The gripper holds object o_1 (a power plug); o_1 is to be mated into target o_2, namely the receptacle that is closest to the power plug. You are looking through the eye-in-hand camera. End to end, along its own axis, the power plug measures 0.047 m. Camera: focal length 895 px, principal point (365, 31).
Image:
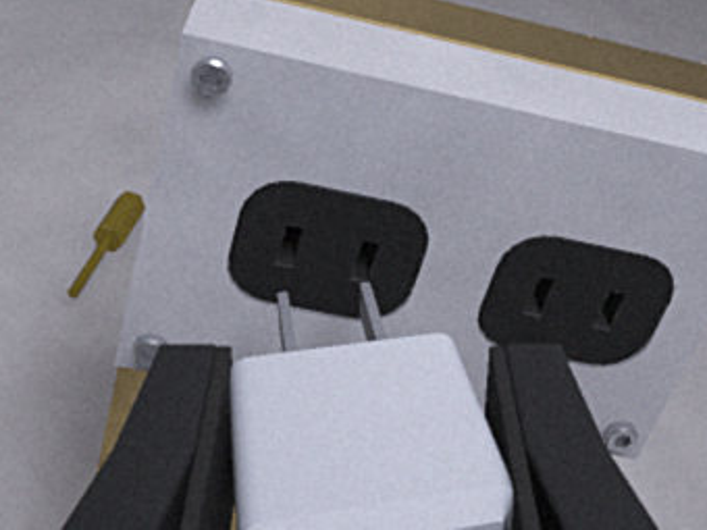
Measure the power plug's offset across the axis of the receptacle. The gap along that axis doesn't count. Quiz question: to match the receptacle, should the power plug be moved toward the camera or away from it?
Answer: Toward it
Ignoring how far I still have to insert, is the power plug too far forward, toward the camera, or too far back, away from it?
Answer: It's too far back.
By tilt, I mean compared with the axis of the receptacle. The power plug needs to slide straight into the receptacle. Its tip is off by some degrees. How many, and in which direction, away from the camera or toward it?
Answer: 4 degrees, away from the camera.
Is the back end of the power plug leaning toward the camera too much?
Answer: Yes
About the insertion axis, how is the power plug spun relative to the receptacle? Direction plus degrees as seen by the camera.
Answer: CCW 15°
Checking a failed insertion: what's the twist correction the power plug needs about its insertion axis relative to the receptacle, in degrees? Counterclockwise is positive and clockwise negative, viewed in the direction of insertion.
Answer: -15°
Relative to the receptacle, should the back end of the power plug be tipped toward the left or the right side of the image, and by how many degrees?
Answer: Toward the left side, 9 degrees
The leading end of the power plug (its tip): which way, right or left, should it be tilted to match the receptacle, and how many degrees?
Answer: Right, 9°
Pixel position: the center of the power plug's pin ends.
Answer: (323, 303)
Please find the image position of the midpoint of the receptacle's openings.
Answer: (327, 254)
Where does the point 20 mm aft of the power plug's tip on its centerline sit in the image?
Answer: (344, 396)
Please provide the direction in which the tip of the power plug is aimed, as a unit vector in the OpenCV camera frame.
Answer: [-0.18, -0.35, 0.92]
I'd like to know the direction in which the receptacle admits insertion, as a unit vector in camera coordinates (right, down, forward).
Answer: [-0.02, -0.40, 0.91]
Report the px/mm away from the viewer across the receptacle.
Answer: 5.0
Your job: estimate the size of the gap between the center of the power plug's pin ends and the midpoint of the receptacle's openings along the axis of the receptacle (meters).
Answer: 0.0094
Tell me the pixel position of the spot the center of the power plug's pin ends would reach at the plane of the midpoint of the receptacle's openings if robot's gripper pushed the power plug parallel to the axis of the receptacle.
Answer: (324, 263)
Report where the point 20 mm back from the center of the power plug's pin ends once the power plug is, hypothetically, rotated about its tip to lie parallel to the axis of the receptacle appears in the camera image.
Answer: (321, 405)
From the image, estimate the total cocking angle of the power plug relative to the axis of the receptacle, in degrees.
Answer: 10
